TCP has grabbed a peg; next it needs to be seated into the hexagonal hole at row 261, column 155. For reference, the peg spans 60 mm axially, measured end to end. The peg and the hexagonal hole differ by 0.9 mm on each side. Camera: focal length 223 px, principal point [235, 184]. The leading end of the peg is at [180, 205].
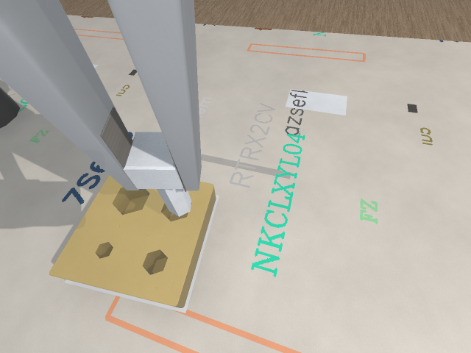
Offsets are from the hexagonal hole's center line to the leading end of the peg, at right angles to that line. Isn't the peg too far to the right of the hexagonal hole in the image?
Yes

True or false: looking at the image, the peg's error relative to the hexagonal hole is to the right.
True

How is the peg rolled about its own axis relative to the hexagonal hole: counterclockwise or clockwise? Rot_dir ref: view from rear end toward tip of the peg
Counterclockwise

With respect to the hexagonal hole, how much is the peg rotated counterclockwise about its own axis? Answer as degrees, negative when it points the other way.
12

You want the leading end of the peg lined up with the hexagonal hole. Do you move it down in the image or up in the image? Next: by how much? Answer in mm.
Down, 30.9 mm

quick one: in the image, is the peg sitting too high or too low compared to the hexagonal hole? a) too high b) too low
a

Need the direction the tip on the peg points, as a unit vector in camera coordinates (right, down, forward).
[0.00, 0.53, 0.85]

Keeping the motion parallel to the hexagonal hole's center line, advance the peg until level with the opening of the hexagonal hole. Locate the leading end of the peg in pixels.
[188, 221]

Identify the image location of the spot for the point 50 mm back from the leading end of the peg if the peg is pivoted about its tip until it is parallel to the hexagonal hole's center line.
[159, 161]

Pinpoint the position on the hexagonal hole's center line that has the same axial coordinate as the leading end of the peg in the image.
[141, 251]
